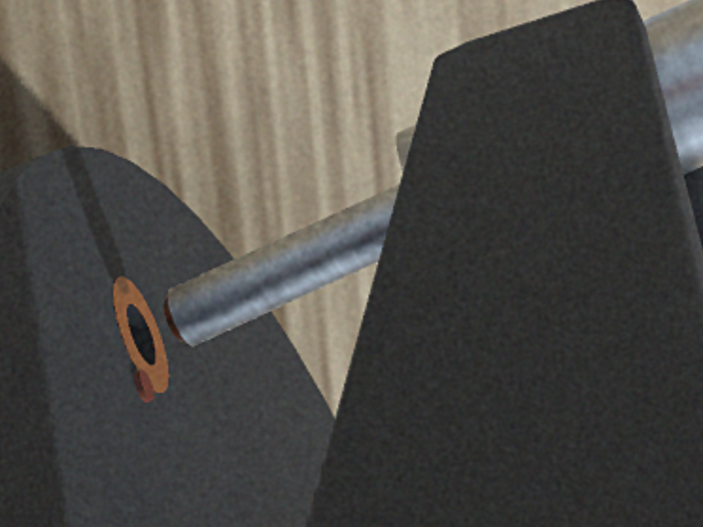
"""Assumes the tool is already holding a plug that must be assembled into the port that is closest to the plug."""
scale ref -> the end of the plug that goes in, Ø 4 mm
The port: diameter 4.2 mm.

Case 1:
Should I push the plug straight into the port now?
Yes. It's lined up and straight, so guide it straight in.
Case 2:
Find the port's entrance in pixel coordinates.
(140, 334)
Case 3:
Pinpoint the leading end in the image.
(173, 321)
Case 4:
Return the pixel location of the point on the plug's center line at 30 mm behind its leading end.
(598, 126)
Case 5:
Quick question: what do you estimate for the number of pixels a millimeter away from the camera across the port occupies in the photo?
4.6
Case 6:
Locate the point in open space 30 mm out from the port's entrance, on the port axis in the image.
(572, 151)
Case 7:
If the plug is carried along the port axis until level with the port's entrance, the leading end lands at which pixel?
(140, 335)
